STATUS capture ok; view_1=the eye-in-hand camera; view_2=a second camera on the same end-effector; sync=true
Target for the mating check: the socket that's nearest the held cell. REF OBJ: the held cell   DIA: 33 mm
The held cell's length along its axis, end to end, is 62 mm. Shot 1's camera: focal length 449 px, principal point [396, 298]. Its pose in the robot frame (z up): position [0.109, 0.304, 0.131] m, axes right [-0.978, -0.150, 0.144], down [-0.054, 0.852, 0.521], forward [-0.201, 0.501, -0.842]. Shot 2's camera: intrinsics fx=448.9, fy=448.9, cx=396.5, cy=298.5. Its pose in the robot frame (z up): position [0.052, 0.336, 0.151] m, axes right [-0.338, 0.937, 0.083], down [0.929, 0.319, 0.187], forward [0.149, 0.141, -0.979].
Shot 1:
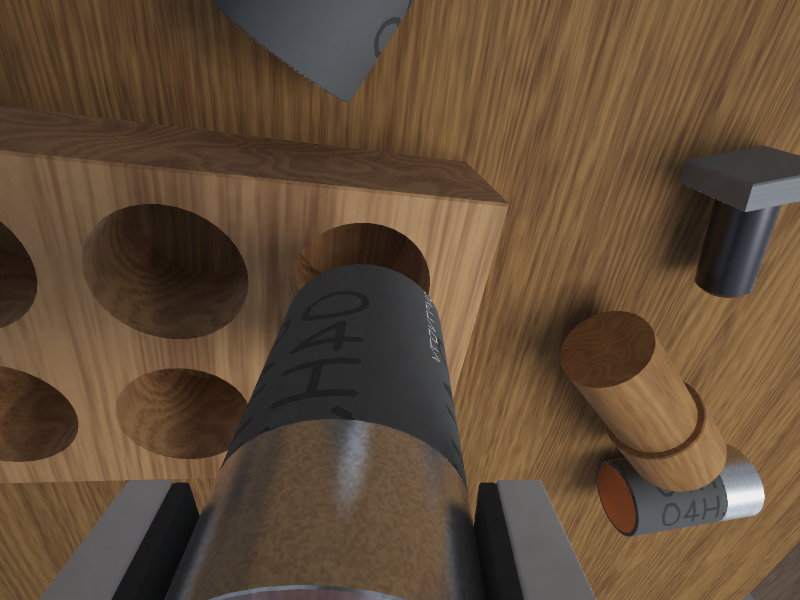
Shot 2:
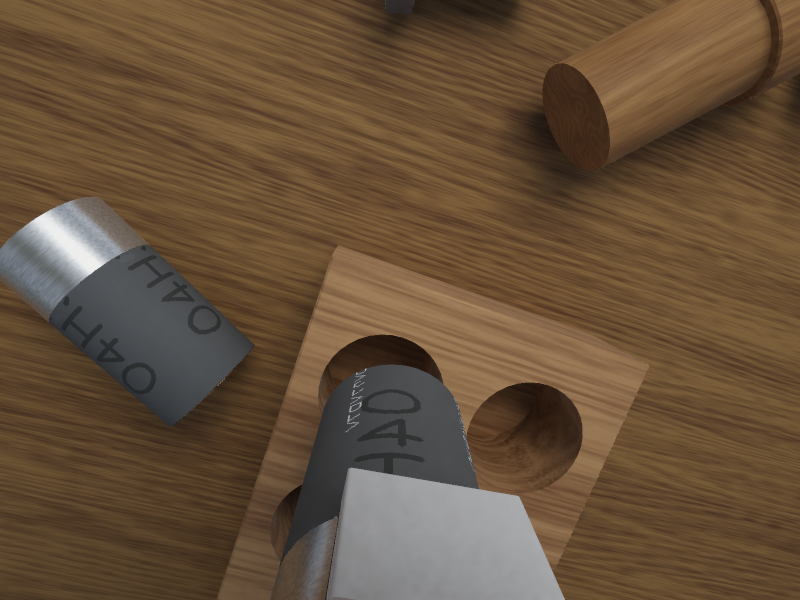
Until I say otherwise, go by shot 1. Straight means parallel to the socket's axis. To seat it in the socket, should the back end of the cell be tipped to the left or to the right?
right
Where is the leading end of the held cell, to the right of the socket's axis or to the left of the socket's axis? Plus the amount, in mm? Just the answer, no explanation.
Left, 0.9 mm
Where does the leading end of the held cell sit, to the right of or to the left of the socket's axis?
Left
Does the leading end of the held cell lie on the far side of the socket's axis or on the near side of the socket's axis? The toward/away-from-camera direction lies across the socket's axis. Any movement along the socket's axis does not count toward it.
Far side
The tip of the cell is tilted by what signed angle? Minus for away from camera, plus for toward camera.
-4°
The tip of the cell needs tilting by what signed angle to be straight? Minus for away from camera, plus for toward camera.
+4°
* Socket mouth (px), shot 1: [361, 288]
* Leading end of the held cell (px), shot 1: [363, 334]
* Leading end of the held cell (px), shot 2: [391, 427]
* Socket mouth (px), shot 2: [381, 395]
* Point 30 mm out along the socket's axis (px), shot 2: [389, 453]
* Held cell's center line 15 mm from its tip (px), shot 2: [390, 470]
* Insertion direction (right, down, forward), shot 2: [-0.08, -0.19, 0.98]
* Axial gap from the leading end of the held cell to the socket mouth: 16.2 mm
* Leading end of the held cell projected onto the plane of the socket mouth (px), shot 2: [387, 399]
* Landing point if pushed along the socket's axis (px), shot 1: [358, 295]
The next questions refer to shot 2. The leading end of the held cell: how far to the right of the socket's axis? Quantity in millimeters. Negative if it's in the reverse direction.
1.4
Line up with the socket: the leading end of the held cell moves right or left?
Left
